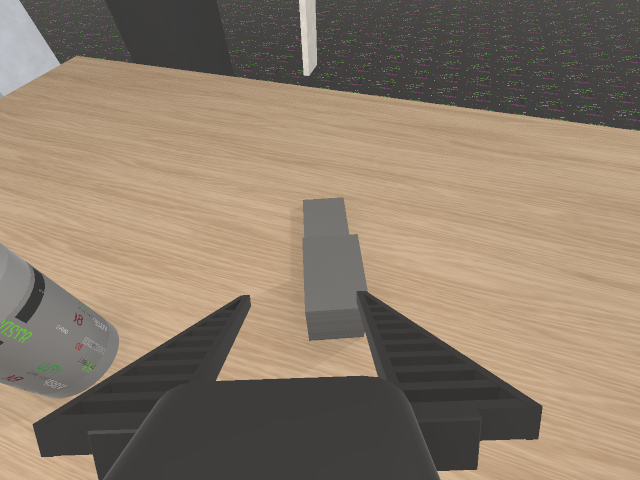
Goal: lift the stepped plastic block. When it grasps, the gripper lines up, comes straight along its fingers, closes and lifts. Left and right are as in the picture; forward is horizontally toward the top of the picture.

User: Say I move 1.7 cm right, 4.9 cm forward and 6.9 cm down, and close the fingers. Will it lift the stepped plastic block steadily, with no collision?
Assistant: Yes.
